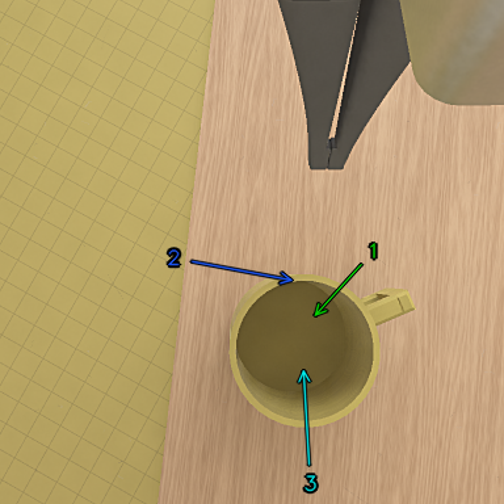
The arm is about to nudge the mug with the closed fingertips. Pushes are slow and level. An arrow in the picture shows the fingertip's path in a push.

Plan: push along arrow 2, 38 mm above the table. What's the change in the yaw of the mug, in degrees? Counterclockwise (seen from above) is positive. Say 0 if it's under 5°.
-16

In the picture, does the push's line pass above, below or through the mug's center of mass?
Above it

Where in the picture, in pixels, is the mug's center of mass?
[303, 336]

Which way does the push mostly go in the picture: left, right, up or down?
right

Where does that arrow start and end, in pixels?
From [191, 261] to [291, 280]
